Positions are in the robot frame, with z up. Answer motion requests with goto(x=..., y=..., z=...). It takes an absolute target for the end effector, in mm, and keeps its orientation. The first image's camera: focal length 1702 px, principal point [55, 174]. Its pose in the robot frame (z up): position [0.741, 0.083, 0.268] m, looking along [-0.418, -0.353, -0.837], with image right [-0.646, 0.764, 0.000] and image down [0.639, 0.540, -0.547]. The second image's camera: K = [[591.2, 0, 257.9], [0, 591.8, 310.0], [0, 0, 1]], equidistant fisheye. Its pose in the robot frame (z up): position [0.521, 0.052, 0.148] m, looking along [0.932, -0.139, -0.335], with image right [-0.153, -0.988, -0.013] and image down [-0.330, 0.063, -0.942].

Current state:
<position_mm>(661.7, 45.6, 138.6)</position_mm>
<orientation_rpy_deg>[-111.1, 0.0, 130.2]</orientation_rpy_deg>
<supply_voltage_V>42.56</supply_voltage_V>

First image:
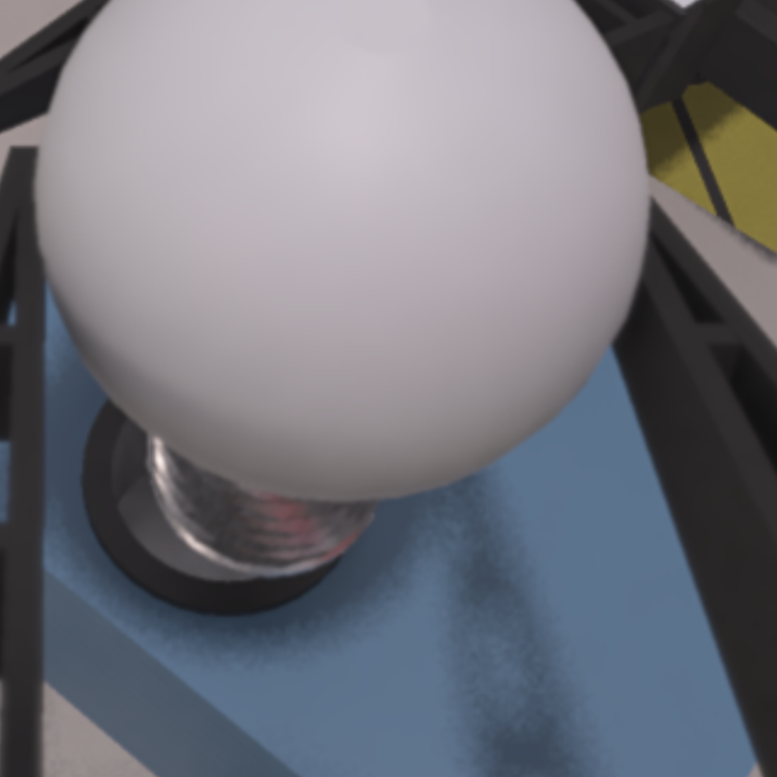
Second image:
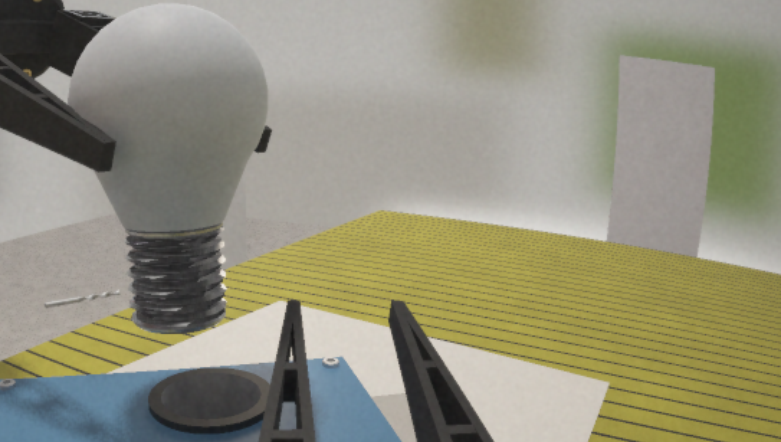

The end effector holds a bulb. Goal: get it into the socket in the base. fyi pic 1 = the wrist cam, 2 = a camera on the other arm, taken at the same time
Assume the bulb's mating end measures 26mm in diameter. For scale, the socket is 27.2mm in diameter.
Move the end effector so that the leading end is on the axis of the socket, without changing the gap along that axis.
goto(x=656.8, y=38.4, z=138.6)
